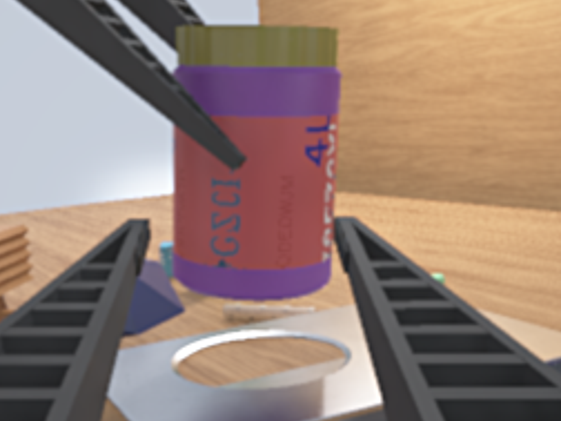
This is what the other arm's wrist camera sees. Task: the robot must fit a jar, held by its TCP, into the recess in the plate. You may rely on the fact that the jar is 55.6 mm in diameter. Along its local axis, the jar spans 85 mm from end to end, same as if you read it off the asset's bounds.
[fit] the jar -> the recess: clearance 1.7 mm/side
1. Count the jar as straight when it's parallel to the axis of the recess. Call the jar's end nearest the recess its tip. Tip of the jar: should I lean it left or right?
Right.
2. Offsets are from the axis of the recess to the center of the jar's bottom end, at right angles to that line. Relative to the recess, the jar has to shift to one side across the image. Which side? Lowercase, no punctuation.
right
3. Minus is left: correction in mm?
1.4 mm
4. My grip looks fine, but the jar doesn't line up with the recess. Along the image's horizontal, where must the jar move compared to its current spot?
To the right of it.
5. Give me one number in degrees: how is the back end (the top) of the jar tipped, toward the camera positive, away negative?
+4°
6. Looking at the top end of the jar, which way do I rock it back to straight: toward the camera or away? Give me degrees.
Away from the camera, 4°
